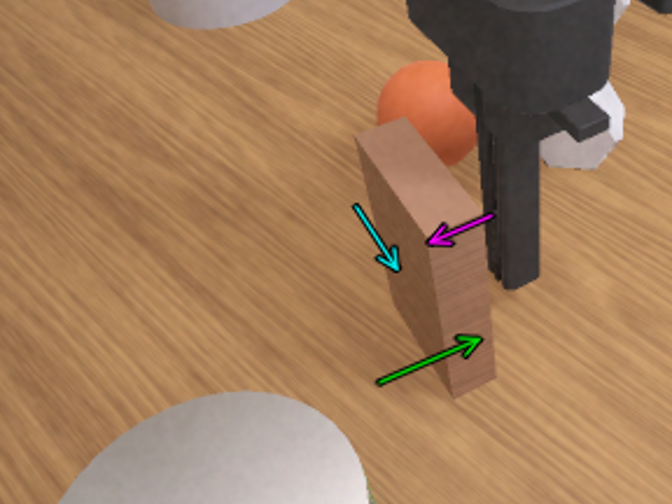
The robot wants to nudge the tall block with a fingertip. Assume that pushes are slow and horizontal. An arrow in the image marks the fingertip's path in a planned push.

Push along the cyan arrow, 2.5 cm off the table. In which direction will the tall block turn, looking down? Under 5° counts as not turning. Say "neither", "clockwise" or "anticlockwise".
neither
